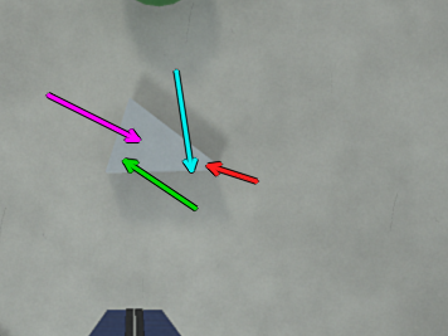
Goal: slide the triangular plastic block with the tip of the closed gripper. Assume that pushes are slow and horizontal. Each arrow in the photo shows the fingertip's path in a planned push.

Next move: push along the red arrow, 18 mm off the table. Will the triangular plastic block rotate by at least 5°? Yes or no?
No
